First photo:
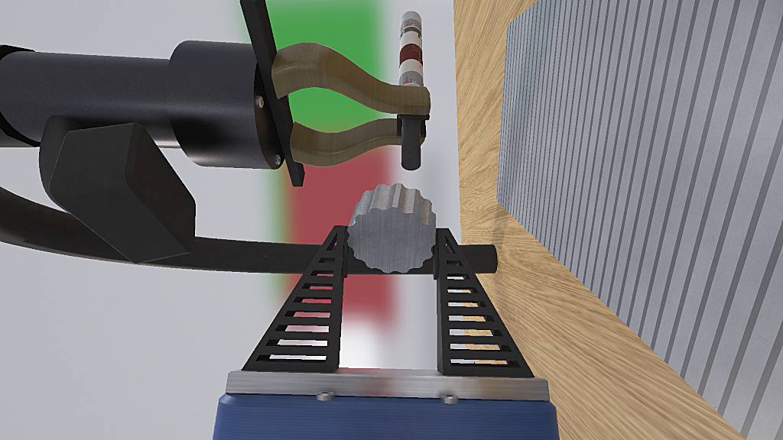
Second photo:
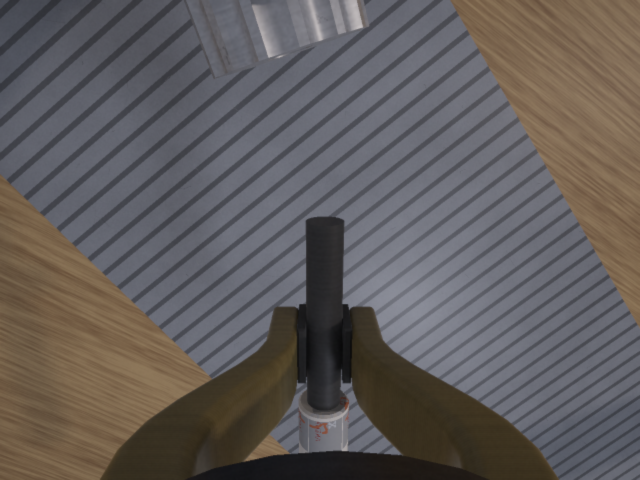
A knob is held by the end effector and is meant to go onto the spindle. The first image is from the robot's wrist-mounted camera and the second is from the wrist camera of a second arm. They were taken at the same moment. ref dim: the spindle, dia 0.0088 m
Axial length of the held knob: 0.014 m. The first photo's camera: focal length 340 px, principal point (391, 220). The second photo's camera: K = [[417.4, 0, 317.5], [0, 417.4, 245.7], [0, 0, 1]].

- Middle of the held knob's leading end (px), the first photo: (394, 217)
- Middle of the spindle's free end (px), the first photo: (411, 163)
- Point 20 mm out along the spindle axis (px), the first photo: (411, 200)
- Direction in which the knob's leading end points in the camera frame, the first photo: [0.12, -0.62, 0.78]
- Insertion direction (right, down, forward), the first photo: [0.03, -0.83, 0.56]
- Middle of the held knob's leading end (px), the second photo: (290, 53)
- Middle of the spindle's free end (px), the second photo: (325, 221)
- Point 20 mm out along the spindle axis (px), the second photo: (325, 129)
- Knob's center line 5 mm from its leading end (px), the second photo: (281, 24)
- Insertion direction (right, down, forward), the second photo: [0.00, 0.95, 0.31]
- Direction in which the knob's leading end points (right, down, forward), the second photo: [0.29, 0.87, 0.40]
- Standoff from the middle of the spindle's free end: 33.8 mm
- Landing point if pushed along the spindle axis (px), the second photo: (292, 229)
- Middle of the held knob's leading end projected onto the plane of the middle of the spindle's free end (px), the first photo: (396, 151)

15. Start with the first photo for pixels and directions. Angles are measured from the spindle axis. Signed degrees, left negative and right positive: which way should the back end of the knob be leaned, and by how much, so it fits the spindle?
+4.8°

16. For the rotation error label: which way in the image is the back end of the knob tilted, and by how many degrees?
Left, 4.8°

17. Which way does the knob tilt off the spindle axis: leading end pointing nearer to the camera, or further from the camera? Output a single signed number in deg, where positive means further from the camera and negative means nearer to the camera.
+17.6

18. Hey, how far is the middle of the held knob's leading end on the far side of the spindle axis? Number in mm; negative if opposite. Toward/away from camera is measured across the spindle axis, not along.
-7.3

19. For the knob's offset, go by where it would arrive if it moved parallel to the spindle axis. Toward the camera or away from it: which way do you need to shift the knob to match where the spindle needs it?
Away

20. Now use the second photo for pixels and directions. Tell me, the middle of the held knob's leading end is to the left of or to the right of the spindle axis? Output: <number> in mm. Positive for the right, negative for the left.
-7.0

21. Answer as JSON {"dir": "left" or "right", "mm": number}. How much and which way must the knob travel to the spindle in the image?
{"dir": "right", "mm": 7.0}
